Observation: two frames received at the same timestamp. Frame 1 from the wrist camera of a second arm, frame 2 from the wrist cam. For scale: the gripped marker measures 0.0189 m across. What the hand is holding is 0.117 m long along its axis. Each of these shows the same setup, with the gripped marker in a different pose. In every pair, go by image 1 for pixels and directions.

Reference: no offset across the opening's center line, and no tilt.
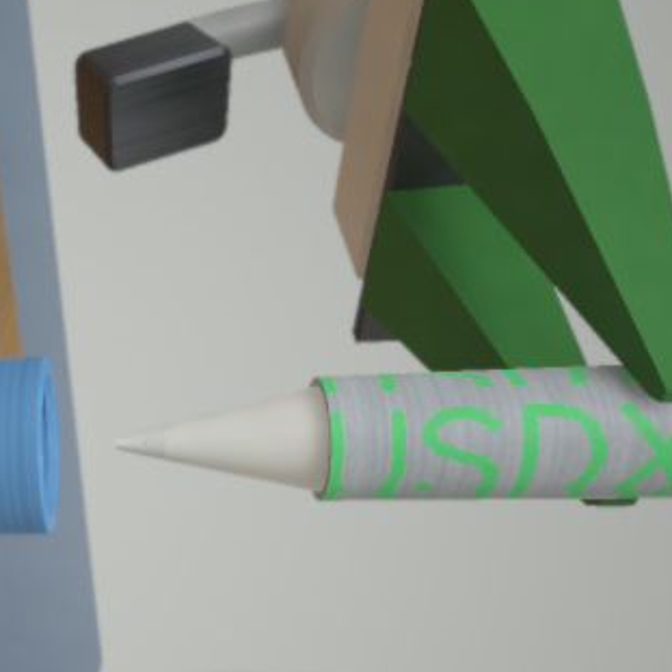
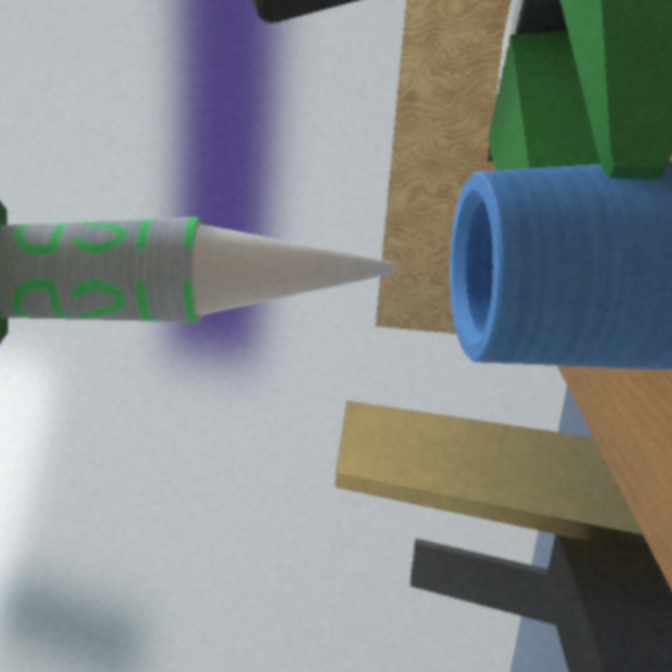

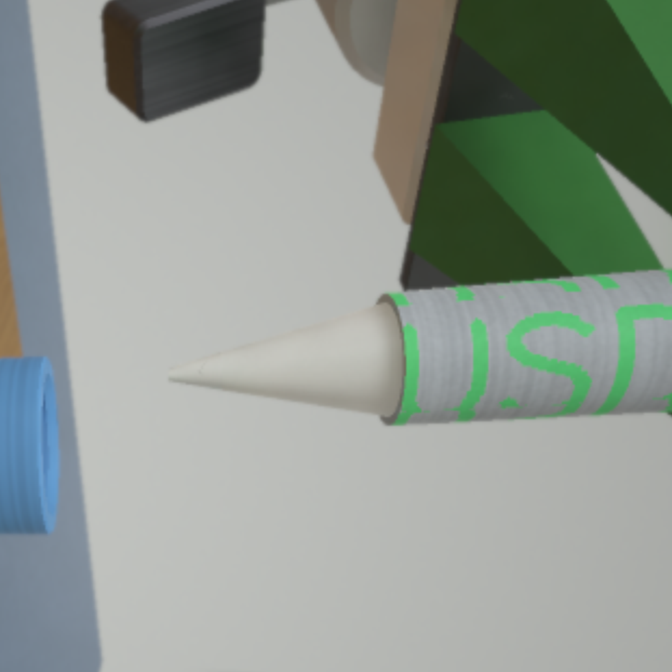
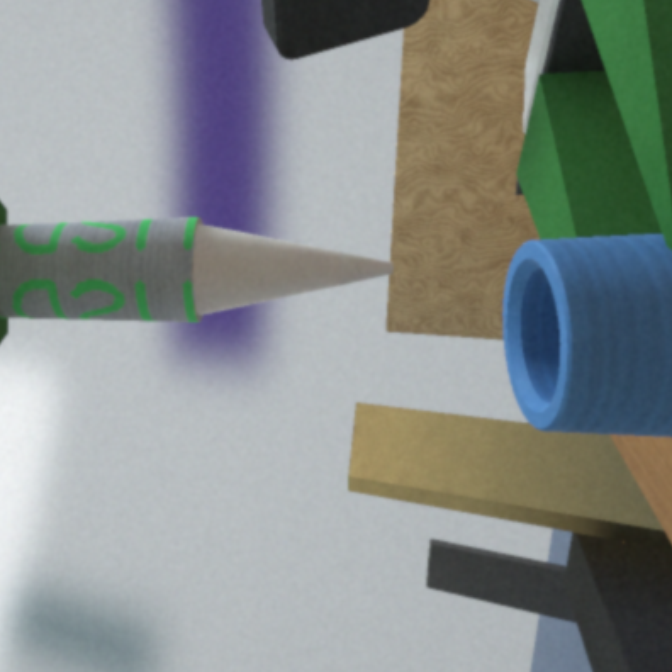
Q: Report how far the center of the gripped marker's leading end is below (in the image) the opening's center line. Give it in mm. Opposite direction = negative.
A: -10
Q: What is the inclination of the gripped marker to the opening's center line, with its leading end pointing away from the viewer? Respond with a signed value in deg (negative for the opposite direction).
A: +1
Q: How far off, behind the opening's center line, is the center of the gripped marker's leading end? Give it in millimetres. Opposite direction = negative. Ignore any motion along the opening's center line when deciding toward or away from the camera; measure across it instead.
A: -5
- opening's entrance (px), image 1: [50, 445]

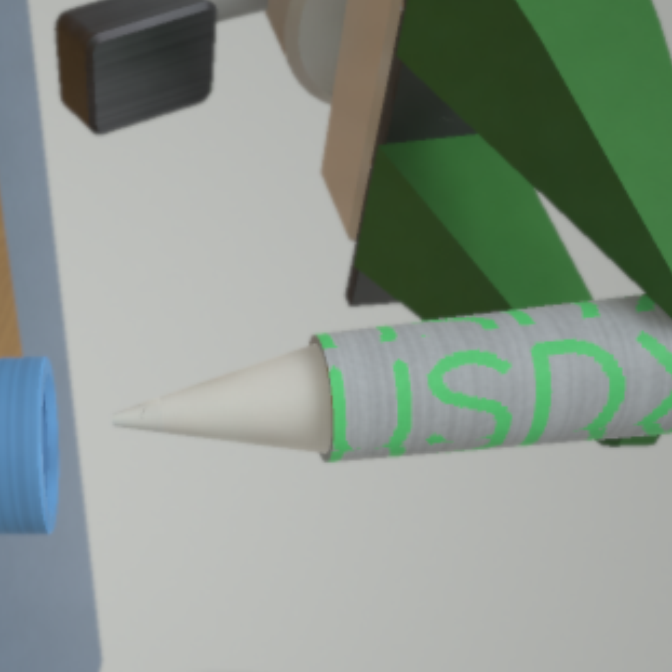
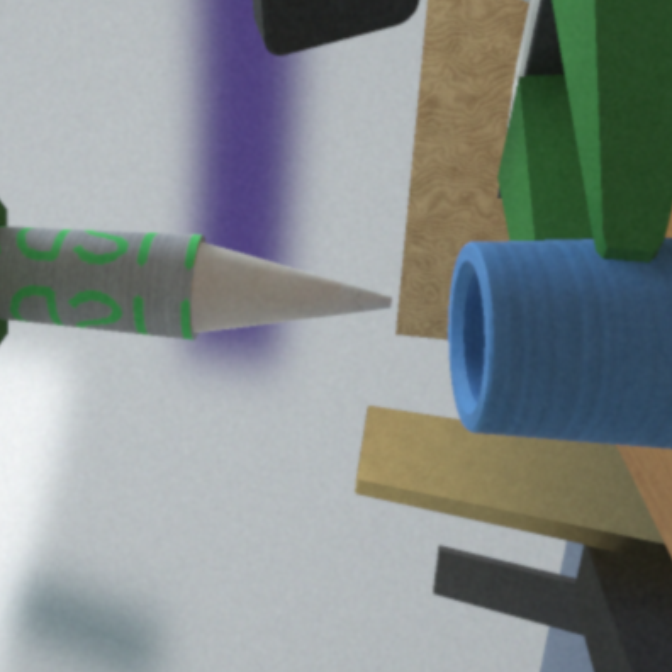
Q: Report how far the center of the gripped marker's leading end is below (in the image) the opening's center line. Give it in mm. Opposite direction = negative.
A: -4
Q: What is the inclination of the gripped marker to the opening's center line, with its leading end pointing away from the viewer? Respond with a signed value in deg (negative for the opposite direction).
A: +2
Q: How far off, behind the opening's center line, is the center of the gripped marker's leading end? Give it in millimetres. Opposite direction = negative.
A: -4
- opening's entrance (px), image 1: [50, 445]

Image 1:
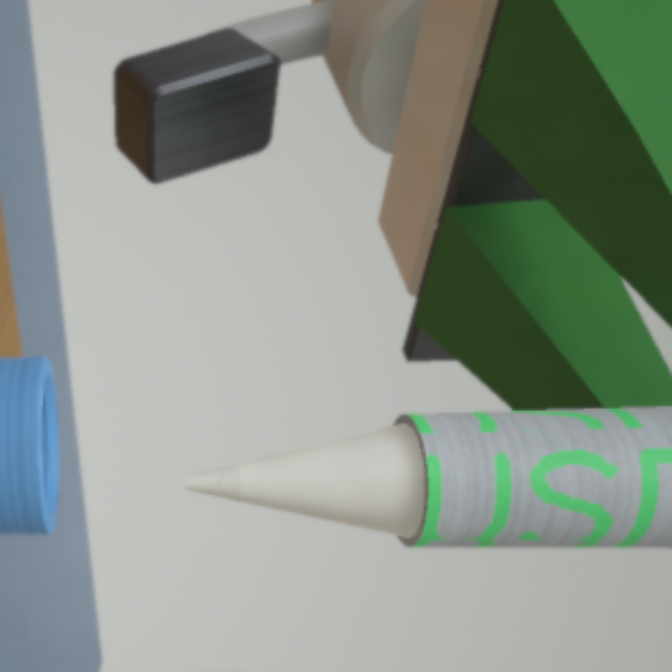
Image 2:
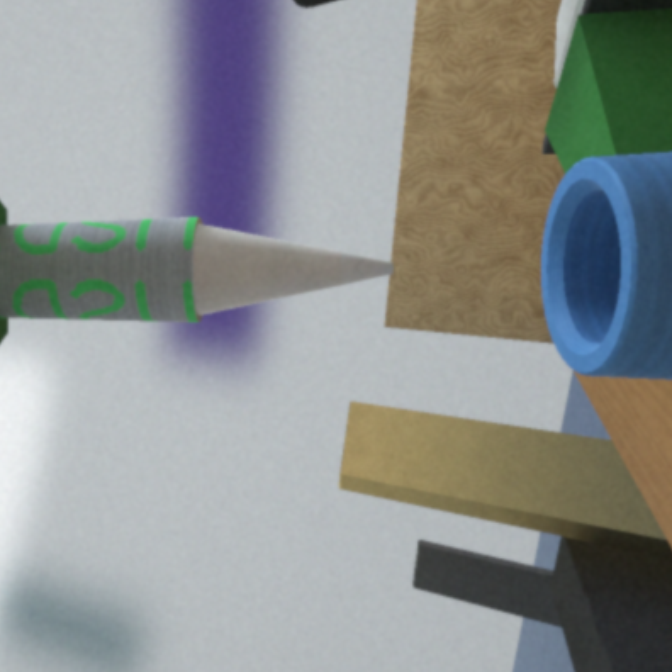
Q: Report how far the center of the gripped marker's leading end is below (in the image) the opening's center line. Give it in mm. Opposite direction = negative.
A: +6
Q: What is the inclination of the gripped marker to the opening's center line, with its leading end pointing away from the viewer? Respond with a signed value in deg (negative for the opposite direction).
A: 0
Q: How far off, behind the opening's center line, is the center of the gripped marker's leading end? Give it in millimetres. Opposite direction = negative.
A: -6
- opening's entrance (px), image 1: [50, 445]

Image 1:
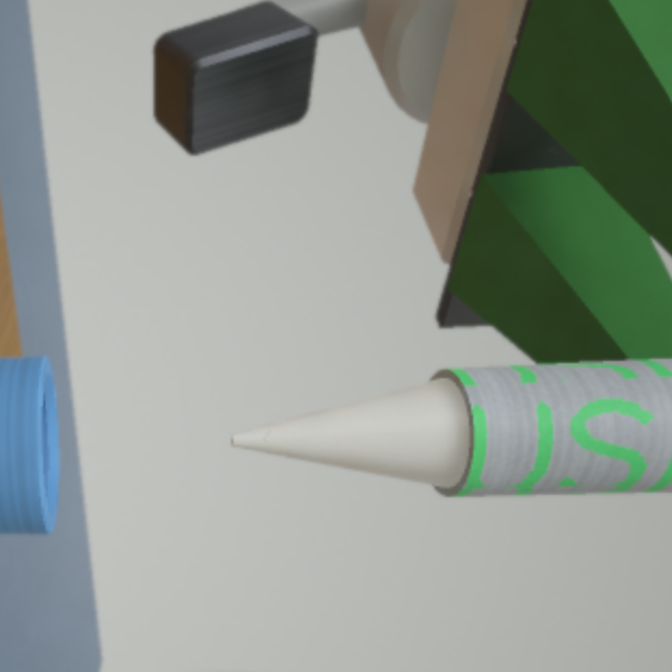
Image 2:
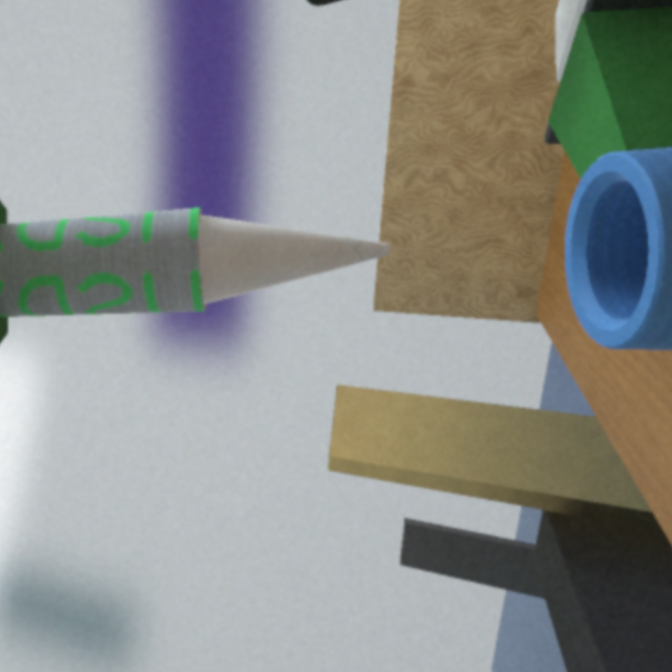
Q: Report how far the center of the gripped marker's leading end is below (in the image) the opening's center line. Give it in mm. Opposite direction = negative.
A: 0
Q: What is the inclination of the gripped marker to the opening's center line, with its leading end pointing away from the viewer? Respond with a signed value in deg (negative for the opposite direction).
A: -3
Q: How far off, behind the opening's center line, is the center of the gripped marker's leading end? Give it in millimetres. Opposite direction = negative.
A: -2
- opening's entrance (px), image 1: [50, 445]
